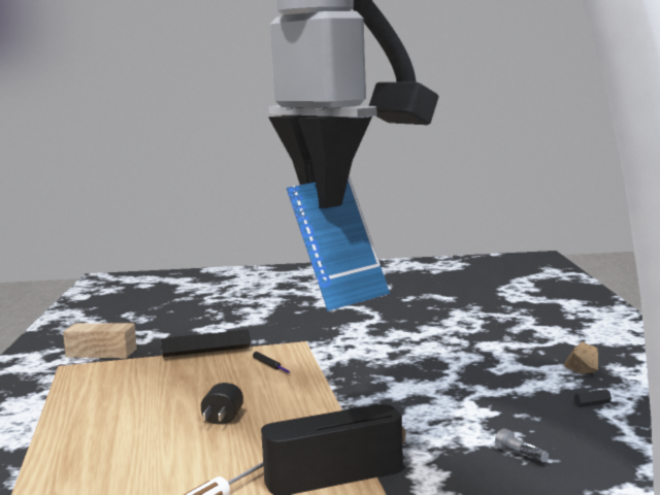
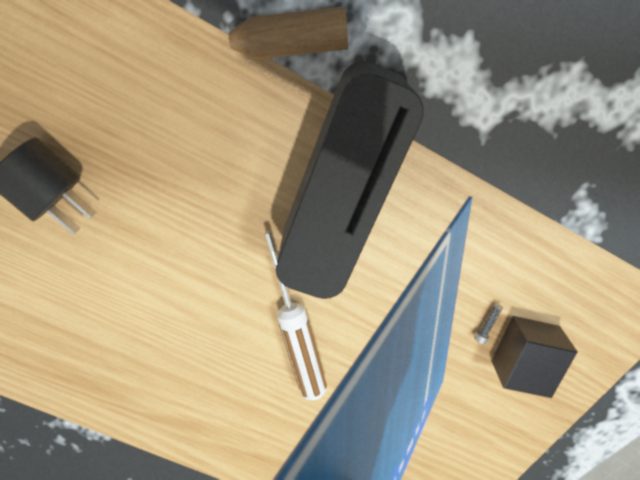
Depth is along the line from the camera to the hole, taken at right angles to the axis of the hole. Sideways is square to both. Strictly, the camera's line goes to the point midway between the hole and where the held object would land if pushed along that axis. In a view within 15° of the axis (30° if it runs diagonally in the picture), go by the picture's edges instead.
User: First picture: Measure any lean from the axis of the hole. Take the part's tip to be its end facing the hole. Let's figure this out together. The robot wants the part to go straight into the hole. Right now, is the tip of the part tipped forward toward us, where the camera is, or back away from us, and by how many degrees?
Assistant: Forward toward us, 20 degrees.

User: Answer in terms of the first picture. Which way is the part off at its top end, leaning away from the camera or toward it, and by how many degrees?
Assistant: Away from the camera, 20°

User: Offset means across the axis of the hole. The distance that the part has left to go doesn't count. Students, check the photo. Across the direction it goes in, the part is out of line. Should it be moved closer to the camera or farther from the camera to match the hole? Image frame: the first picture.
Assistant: Farther

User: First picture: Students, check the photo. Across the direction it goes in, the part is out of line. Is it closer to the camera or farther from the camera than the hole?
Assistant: Closer

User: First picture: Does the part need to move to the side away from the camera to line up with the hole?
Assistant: Yes

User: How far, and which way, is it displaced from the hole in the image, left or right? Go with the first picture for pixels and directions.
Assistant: 7 mm right

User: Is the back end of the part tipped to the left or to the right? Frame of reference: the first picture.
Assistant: left

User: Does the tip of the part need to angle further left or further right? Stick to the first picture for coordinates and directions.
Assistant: Further left
